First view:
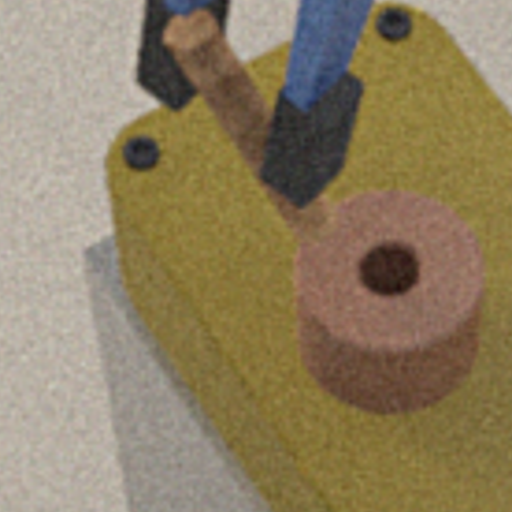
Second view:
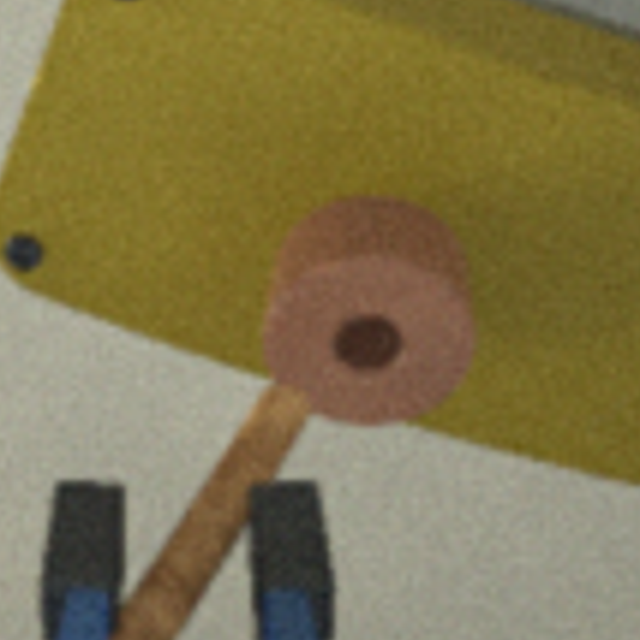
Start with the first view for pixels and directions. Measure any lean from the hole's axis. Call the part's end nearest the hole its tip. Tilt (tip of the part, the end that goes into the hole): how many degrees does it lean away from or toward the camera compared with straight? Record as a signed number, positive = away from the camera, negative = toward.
-4°
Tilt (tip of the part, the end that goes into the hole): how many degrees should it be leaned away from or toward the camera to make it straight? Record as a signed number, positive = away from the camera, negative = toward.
4°
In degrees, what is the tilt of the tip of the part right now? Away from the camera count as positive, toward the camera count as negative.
-4°
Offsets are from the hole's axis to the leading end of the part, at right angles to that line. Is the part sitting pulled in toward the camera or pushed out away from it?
Pushed out away from the camera, 2.1 mm.
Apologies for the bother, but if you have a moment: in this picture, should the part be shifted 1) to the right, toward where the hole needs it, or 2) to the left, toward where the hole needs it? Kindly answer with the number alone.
1
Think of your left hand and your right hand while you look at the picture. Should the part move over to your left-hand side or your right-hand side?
It should move over to the right-hand side.
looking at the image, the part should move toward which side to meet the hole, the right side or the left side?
the right side
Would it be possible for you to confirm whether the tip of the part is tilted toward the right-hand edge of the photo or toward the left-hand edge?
It is tilted toward the right-hand edge.
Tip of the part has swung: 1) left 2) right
2
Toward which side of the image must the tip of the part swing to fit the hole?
Left
